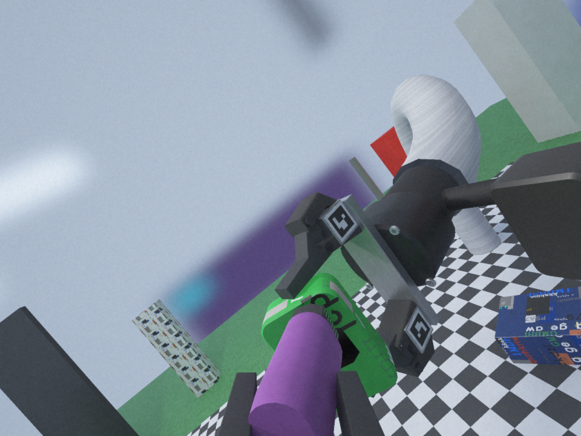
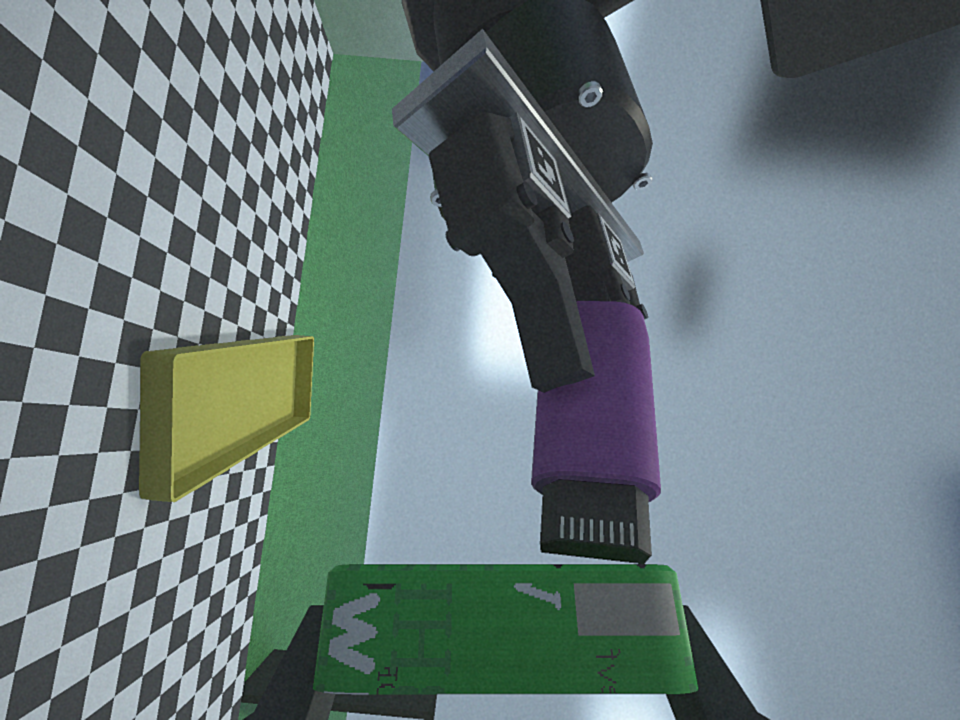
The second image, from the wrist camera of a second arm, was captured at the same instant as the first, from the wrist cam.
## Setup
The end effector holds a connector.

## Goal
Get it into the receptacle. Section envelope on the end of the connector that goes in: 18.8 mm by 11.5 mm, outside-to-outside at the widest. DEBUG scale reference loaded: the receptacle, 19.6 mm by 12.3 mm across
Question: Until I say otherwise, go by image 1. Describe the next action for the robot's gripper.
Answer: Tilt the connector's rear end 8 degrees right and 4 degrees away from the camera, pivoting on its tip. Roll it 9 degrees counterclockwise, as seen from its rear end. Shift the connector 7.5 mm right and 12.6 mm away from the camera. Then guide it straight in.
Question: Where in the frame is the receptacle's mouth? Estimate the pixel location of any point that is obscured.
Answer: (338, 346)
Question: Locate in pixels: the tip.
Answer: (318, 324)
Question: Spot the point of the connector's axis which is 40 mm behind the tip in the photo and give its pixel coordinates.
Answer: (296, 406)
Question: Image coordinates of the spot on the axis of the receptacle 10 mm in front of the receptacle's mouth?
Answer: (339, 364)
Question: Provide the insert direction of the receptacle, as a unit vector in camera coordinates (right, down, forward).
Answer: [0.12, -0.27, 0.96]
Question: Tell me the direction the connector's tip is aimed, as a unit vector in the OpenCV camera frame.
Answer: [0.26, -0.21, 0.94]
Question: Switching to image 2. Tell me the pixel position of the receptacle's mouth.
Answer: (510, 570)
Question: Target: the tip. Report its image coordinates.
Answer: (594, 552)
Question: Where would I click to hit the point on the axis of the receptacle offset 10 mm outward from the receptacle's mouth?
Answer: (508, 510)
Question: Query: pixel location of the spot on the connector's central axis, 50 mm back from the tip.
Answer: (593, 324)
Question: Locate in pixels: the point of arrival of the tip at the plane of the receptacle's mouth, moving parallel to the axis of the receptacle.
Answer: (596, 569)
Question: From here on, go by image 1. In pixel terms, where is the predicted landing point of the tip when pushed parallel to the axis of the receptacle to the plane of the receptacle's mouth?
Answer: (318, 320)
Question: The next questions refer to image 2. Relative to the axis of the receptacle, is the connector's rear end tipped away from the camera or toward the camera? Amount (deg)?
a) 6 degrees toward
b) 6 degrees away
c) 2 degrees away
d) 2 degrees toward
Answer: b
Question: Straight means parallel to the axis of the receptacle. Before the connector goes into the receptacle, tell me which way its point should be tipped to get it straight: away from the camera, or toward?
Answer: Away
